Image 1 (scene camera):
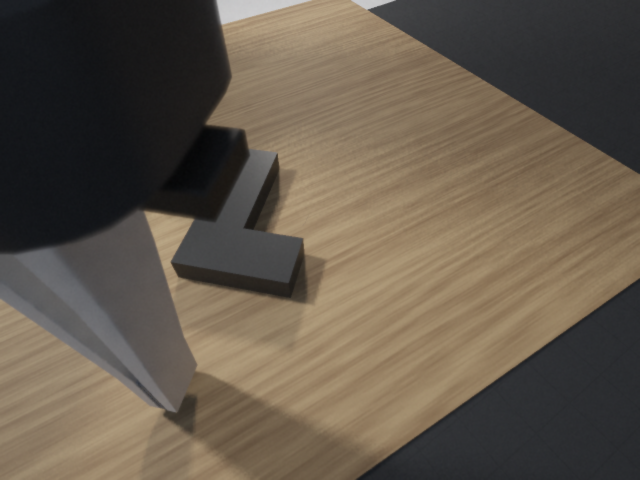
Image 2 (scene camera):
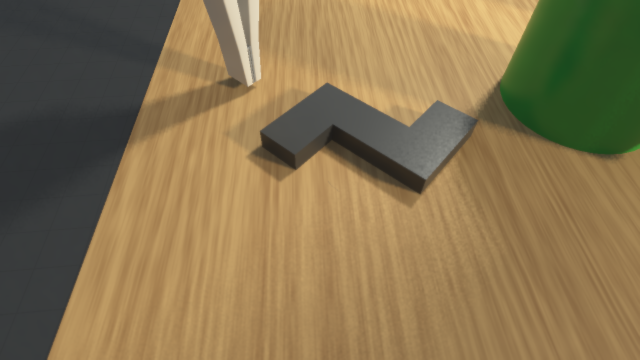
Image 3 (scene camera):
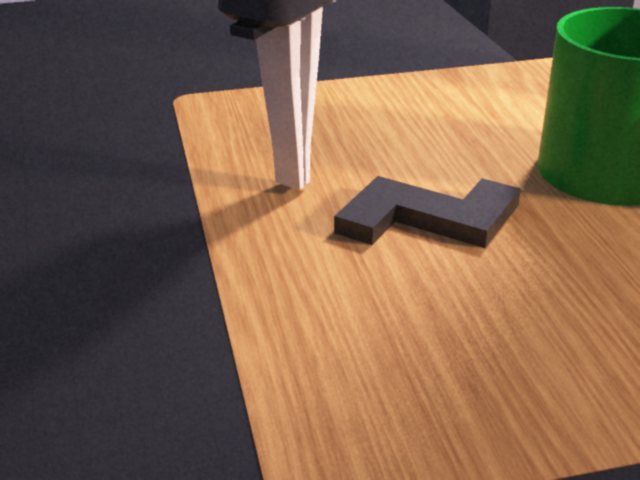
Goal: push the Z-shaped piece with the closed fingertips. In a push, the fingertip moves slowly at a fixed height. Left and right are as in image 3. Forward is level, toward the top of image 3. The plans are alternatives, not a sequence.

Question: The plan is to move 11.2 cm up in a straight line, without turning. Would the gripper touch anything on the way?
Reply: No

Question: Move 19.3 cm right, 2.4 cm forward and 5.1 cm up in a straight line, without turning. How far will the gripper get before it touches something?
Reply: About 15.2 cm

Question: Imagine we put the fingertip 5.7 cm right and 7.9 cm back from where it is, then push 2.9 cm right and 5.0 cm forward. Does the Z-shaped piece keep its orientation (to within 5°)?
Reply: Yes

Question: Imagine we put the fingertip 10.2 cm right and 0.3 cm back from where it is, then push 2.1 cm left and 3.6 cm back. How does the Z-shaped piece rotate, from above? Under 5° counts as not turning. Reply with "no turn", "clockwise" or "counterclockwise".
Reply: no turn

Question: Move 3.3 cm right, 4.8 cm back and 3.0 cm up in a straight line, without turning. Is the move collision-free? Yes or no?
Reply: Yes

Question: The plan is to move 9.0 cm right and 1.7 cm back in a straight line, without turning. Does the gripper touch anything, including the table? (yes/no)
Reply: yes

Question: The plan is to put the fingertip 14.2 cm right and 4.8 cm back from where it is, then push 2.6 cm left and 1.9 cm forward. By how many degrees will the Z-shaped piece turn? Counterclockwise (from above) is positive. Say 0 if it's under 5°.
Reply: 12

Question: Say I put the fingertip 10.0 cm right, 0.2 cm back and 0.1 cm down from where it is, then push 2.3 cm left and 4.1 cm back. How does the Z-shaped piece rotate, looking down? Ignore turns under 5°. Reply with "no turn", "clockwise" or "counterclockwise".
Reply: no turn
